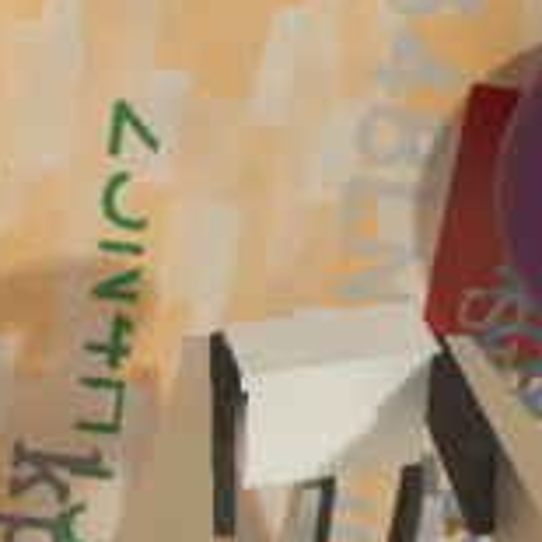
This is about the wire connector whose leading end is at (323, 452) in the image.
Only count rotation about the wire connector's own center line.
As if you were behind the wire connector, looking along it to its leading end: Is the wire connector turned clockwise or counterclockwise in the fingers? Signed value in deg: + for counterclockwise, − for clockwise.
12

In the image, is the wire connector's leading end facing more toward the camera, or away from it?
Away

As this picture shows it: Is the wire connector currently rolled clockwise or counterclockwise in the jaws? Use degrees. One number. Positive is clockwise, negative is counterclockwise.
-12
